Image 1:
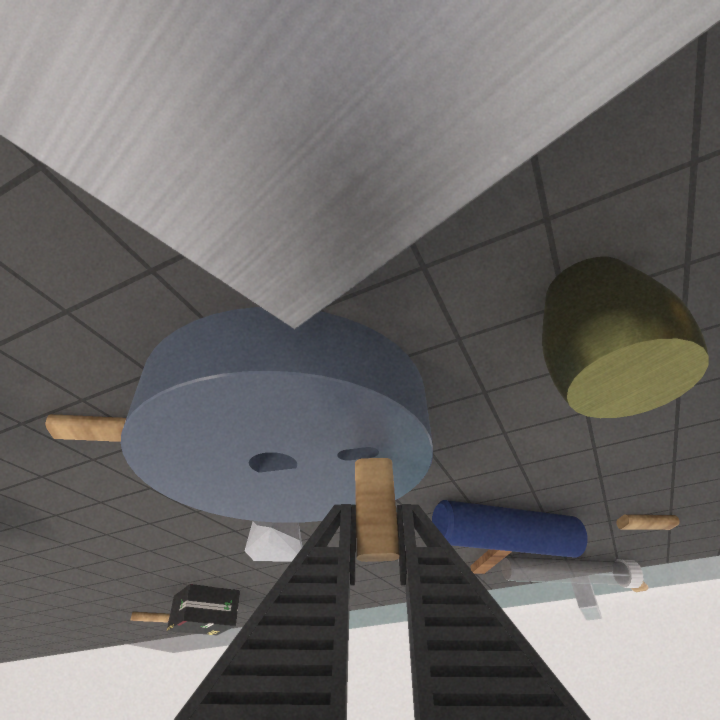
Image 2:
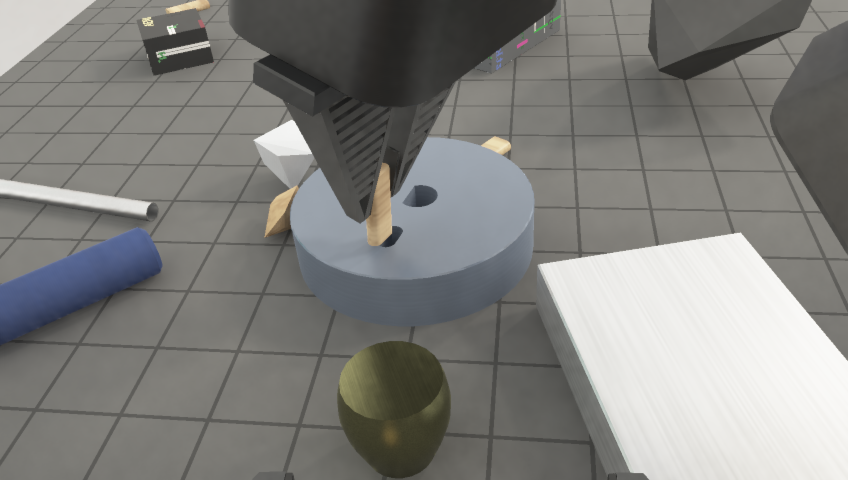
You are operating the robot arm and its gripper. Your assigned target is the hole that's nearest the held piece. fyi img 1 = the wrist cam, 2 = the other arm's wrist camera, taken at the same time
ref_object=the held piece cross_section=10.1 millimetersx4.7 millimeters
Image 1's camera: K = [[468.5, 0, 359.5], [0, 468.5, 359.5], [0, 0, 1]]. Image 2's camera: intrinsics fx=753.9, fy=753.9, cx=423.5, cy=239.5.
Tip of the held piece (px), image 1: [373, 462]
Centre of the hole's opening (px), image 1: [358, 453]
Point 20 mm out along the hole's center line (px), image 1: [360, 526]
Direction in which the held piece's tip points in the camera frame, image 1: [-0.02, -0.72, 0.69]
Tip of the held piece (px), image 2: [379, 236]
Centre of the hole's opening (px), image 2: [390, 236]
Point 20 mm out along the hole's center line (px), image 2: [384, 185]
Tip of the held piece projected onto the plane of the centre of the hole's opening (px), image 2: [380, 242]
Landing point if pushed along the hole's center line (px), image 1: [373, 455]
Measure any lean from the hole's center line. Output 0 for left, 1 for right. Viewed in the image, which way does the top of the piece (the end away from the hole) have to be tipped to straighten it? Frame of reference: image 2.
0
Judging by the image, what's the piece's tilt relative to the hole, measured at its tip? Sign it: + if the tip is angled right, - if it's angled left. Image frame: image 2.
-3°
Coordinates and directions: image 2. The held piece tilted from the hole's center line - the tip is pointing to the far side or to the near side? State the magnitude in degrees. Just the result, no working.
Far side, 2 degrees
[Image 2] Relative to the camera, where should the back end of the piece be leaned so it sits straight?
Away from the camera
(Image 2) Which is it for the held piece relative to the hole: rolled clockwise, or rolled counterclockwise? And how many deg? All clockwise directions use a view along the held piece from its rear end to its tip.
Clockwise, 10 degrees
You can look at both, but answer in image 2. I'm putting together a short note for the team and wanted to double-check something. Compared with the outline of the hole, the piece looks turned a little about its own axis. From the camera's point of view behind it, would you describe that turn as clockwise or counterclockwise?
Clockwise
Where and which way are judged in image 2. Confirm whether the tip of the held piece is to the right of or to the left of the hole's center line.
Left
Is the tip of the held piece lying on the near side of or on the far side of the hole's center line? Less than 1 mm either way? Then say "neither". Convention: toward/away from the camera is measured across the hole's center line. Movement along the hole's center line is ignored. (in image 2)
Near side
